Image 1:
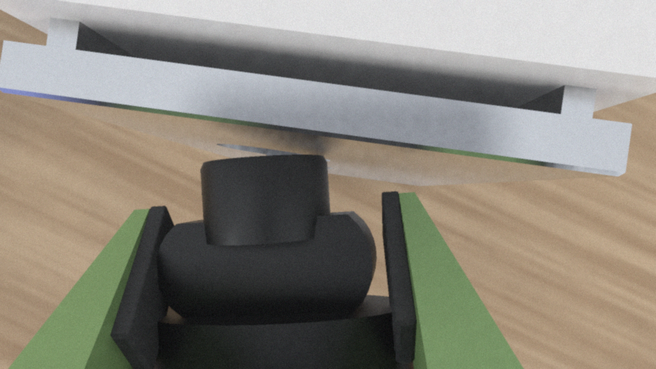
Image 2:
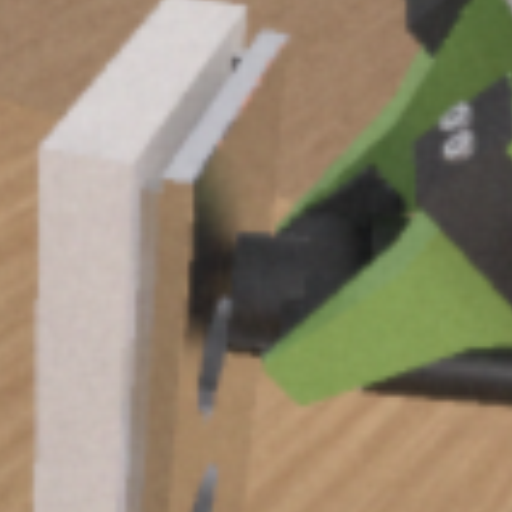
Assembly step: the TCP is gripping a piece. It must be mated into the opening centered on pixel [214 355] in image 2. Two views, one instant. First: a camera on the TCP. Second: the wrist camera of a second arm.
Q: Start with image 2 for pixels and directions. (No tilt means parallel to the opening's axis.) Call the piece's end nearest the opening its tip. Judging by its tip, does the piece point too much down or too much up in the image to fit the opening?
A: down
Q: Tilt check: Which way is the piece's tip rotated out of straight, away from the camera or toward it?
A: The tip is rotated 10° toward the camera.
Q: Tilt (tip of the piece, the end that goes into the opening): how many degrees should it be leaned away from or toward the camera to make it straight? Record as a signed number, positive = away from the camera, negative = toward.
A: 10°
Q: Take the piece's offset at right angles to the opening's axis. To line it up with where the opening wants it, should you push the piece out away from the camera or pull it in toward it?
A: Push out
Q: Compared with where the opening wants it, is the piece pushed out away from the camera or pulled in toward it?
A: Pulled in
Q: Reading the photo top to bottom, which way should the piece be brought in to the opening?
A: Toward the bottom
